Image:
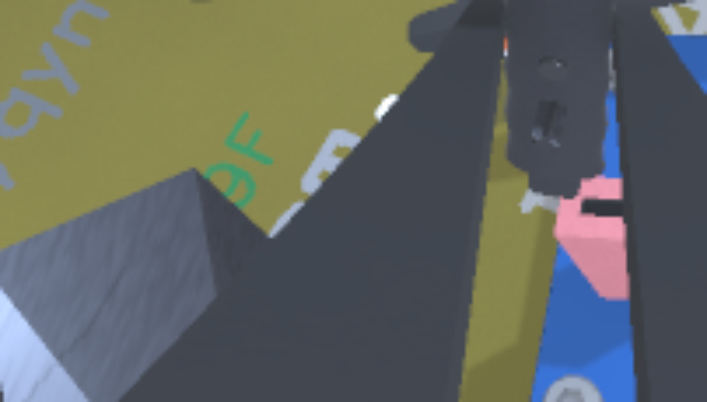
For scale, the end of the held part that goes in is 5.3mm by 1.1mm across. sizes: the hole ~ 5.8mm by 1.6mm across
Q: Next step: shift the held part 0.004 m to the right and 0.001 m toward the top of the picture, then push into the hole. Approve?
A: Not yet. Swing the held part's upper end 16° to the left and 9° toward the bottom of the picture, pivoting on its tip. Then make that move, and slide it straight in.
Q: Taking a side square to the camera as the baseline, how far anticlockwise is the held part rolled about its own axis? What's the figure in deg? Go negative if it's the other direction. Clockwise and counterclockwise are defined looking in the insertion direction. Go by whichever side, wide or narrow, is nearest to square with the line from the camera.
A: -10
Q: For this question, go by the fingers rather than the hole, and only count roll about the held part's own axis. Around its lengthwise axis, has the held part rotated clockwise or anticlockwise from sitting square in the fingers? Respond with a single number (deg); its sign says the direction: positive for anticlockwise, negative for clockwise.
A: -10
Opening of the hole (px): (608, 207)
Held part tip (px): (554, 193)
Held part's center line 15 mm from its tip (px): (556, 111)
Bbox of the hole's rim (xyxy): [581, 199, 635, 216]
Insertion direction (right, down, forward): [0.23, 0.49, 0.84]
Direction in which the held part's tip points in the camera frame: [-0.05, 0.64, 0.77]
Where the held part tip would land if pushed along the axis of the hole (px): (571, 217)
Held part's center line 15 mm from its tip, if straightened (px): (512, 135)
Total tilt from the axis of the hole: 18°
